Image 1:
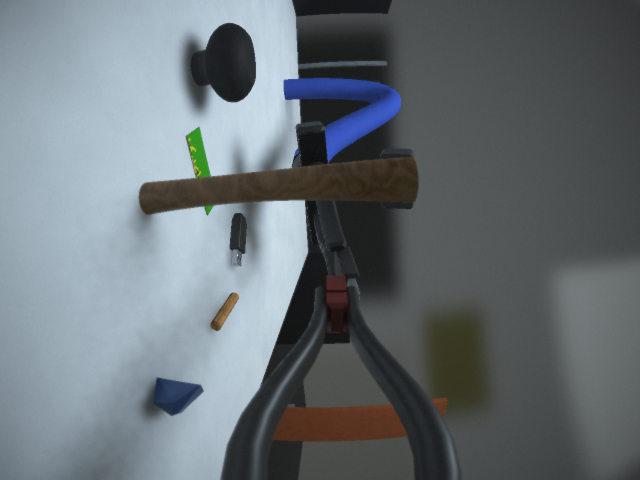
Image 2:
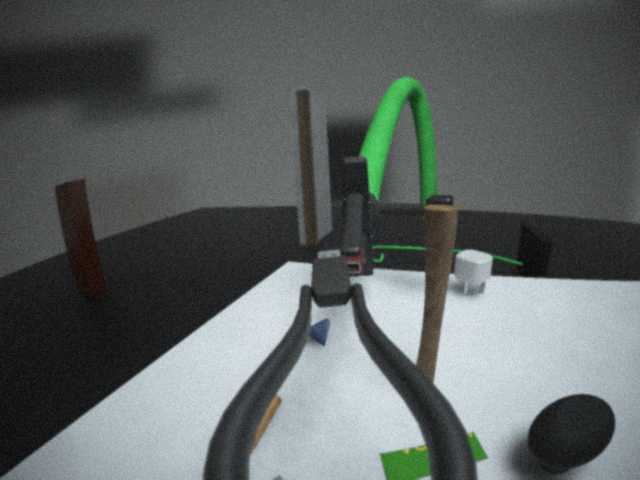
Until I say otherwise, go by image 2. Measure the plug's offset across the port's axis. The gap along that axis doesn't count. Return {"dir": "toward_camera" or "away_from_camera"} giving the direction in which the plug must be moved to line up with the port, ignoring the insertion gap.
{"dir": "away_from_camera"}
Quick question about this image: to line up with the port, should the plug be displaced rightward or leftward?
It should be displaced rightward.
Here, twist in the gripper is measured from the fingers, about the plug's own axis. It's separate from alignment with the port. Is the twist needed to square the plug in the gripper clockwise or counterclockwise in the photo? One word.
clockwise
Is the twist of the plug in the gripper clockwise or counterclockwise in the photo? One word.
counterclockwise
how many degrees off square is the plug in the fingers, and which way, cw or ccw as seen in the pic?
5.2° ccw
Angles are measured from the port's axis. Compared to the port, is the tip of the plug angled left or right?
Left.
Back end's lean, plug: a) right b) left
a
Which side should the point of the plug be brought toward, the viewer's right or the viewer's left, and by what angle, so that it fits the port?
The viewer's right, 10.5°
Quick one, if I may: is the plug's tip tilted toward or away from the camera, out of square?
Toward
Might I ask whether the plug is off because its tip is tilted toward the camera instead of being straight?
Yes
